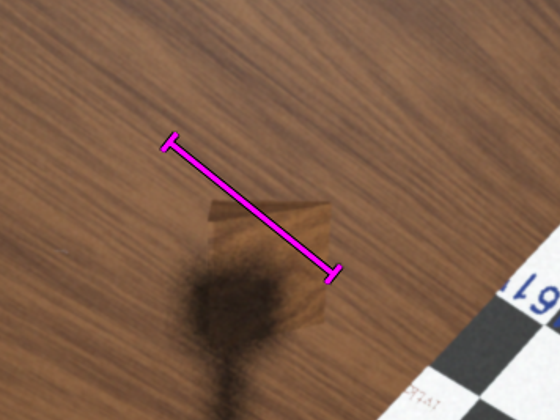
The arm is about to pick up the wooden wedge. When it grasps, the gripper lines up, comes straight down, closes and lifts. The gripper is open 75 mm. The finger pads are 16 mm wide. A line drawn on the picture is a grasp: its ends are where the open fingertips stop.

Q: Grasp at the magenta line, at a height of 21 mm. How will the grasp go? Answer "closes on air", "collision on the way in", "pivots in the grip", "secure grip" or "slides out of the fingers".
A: slides out of the fingers
